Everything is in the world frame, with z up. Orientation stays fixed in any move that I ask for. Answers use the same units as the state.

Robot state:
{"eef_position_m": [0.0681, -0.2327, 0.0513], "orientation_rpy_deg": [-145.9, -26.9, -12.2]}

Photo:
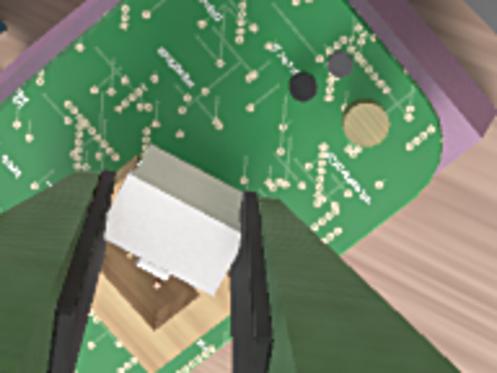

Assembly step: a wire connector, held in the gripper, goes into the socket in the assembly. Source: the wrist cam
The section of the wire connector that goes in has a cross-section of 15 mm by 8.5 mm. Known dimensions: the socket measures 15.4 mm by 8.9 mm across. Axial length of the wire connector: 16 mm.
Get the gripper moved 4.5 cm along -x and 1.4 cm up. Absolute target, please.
[0.0231, -0.2327, 0.0653]
